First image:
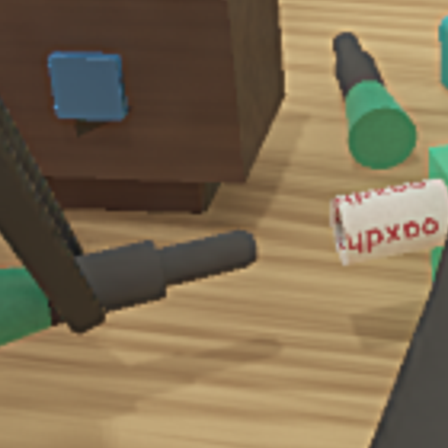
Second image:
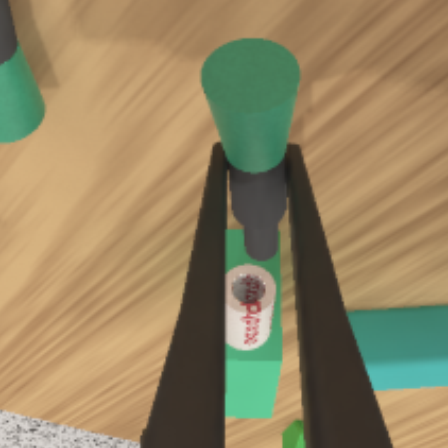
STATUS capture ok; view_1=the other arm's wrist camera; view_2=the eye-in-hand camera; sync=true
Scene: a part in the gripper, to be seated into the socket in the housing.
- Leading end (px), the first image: (253, 246)
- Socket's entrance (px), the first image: (339, 231)
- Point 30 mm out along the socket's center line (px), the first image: (121, 273)
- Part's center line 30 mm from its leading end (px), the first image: (30, 299)
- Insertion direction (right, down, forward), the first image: [0.92, -0.16, 0.36]
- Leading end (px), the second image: (261, 251)
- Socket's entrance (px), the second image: (248, 288)
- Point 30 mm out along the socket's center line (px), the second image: (256, 193)
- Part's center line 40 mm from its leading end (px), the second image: (251, 94)
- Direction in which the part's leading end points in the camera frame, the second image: [0.09, 0.54, 0.83]
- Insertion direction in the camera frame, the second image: [0.01, 0.54, 0.84]
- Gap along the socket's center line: 11.8 mm
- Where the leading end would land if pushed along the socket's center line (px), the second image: (258, 284)
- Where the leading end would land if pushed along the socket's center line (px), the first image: (336, 230)
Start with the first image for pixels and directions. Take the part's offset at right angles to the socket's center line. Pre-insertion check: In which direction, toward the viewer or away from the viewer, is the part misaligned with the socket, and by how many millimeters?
Away from the viewer, 1.9 mm
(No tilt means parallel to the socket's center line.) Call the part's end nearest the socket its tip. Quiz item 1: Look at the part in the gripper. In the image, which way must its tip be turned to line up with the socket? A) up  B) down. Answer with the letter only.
B
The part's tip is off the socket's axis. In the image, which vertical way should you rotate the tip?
Down
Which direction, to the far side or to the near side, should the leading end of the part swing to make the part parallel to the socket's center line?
Near side
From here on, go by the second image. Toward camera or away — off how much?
0.9 mm away from the camera.
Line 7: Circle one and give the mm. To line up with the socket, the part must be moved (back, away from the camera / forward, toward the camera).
Forward, toward the camera, 0.9 mm
